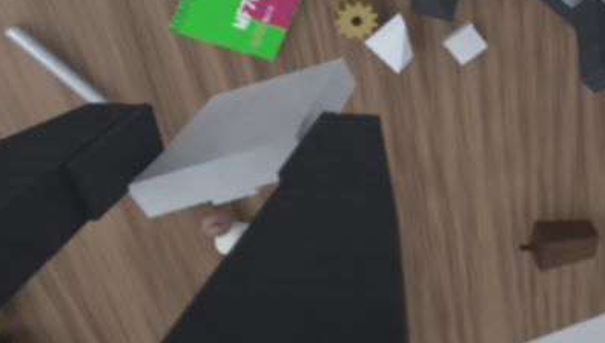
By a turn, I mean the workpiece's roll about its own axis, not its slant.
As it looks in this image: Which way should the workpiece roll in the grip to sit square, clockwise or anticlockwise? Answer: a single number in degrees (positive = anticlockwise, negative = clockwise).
-19

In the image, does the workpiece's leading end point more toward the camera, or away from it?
away

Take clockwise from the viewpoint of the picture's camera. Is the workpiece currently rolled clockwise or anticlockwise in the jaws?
anticlockwise
